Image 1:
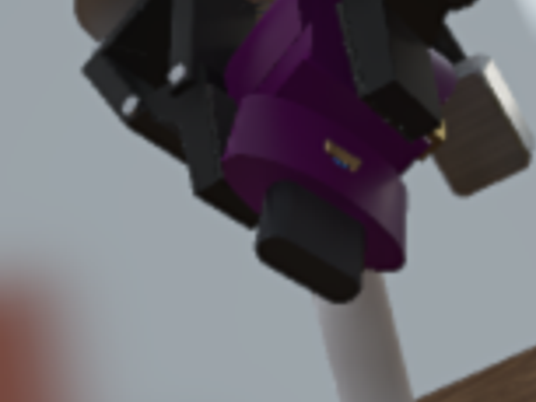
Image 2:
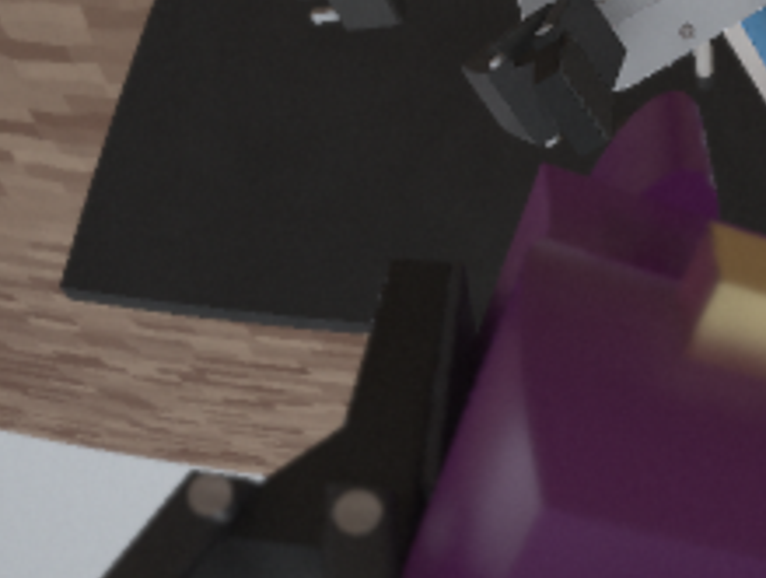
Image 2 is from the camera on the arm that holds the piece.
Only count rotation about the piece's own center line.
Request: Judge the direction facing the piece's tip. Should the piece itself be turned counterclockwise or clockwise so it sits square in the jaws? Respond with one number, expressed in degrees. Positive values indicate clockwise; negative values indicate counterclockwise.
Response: 20
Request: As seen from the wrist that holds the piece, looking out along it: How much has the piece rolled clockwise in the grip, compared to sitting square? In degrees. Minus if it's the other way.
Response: 20
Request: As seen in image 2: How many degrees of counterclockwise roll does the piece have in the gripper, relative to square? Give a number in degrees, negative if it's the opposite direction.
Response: -20
